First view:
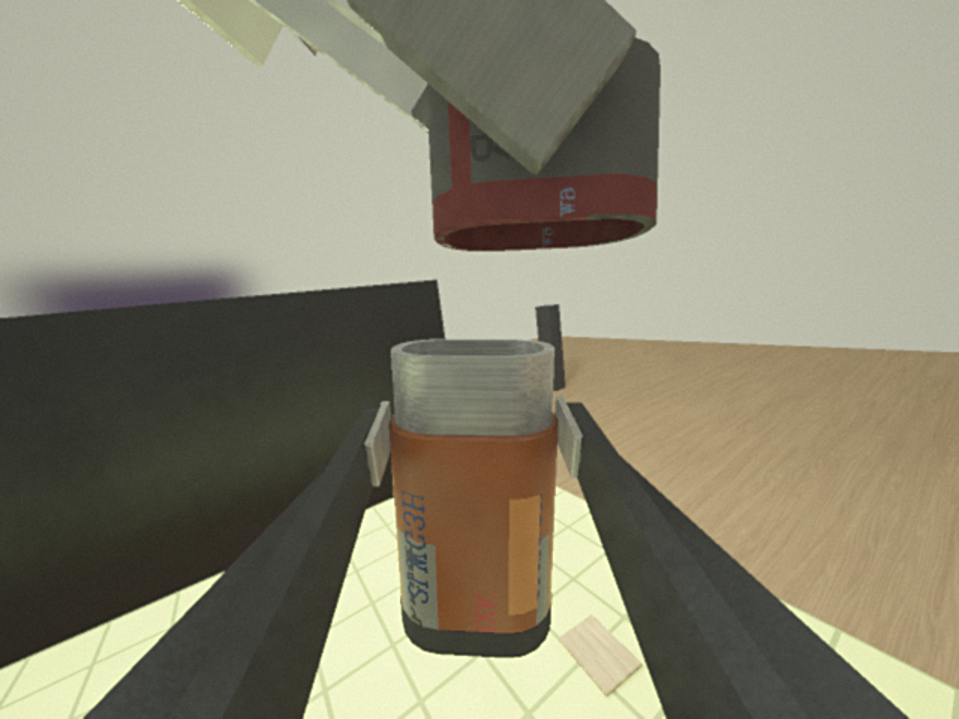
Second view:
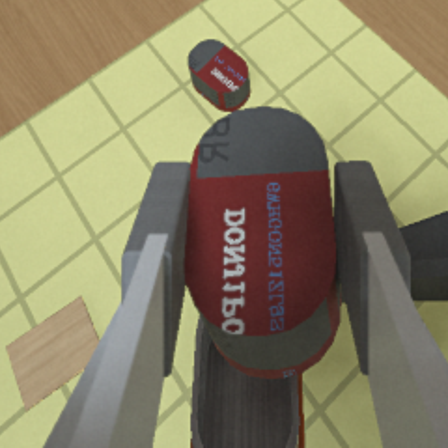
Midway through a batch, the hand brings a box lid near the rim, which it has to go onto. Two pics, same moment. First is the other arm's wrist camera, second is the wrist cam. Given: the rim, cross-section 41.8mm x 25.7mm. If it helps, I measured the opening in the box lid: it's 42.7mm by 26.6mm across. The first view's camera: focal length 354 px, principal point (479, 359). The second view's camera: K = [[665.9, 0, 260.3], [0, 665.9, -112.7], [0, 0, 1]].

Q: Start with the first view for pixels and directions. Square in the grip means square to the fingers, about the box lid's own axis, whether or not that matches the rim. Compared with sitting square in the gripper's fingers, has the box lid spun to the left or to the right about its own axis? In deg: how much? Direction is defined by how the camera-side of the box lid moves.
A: 0°
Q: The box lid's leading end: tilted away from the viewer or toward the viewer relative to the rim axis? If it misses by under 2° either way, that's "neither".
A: toward
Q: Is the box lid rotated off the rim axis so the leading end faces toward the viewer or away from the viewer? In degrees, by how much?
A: toward, 5°
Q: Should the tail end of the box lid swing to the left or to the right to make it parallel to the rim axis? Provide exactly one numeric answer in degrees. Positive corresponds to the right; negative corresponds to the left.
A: +2
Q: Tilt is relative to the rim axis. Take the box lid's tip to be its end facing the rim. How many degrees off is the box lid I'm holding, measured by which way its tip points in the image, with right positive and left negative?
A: 2°
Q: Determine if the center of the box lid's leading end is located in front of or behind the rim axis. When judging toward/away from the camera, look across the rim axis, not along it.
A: in front
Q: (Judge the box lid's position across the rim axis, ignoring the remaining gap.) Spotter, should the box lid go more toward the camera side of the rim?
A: No
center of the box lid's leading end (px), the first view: (540, 237)
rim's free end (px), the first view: (472, 346)
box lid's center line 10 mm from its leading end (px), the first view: (539, 190)
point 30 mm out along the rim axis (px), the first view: (471, 225)
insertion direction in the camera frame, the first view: [0.01, 0.98, 0.21]
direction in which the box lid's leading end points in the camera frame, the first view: [0.04, 0.99, 0.12]
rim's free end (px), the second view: (245, 374)
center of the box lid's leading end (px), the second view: (272, 260)
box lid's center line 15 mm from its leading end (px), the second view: (266, 234)
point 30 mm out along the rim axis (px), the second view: (239, 331)
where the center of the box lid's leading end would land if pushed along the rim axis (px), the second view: (274, 302)
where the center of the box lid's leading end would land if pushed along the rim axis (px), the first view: (537, 352)
